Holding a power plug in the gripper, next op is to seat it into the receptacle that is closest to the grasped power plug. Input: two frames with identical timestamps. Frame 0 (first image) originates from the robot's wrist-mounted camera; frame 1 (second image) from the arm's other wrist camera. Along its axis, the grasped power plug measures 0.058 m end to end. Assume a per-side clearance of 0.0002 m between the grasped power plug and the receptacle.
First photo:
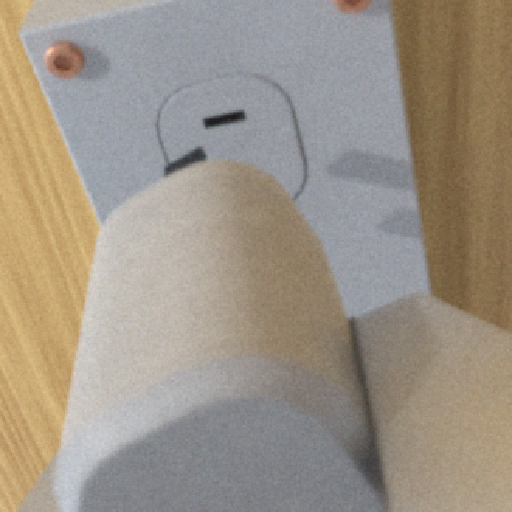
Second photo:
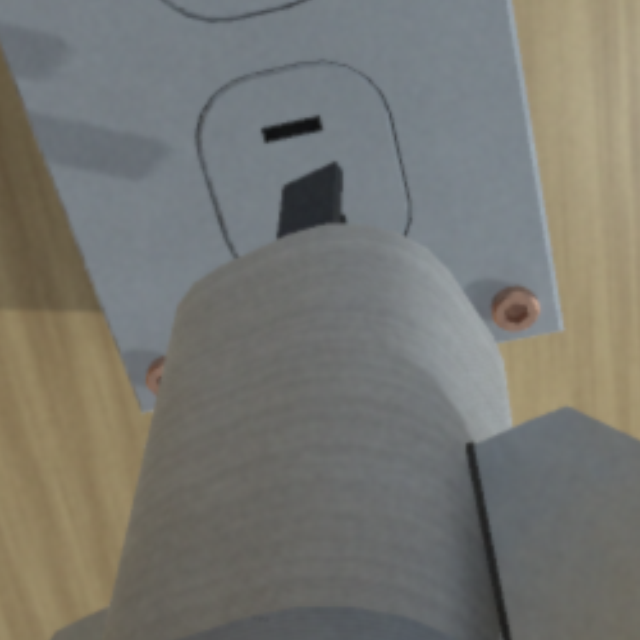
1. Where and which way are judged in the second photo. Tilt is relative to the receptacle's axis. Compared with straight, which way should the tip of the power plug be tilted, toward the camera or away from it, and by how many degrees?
Away from the camera, 8°
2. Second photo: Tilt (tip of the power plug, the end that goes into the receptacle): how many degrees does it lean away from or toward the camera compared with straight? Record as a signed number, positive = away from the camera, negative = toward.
-8°
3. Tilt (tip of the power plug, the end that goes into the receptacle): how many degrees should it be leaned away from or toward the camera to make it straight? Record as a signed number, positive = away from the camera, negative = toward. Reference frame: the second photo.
8°
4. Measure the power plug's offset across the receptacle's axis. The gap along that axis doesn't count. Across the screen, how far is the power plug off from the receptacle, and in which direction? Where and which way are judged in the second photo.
4.1 mm to the right
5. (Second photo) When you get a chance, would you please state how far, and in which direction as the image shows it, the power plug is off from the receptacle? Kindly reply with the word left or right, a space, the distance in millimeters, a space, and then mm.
right 4.1 mm
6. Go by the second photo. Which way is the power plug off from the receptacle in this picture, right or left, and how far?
Right, 4.1 mm
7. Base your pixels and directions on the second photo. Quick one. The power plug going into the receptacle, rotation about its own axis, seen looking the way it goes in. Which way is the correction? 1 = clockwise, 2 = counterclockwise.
1
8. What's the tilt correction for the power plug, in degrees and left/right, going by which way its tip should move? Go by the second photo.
3° left
